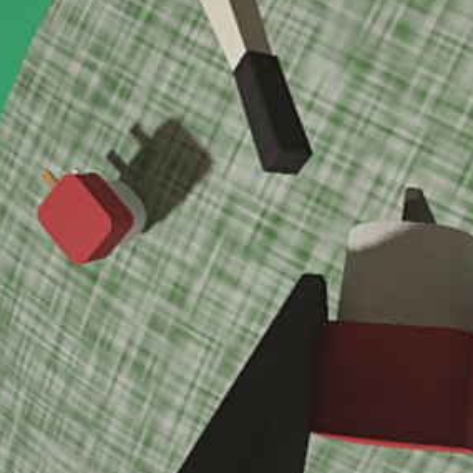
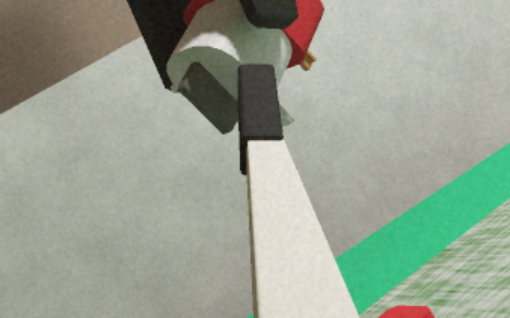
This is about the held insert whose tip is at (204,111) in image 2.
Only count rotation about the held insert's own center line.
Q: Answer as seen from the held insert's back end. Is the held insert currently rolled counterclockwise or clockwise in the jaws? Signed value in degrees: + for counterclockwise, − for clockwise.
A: 11.2
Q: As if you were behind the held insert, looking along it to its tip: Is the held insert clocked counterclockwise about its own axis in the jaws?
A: Yes
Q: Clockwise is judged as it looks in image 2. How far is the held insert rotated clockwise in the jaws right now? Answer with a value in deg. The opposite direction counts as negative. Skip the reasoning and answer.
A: 11.2
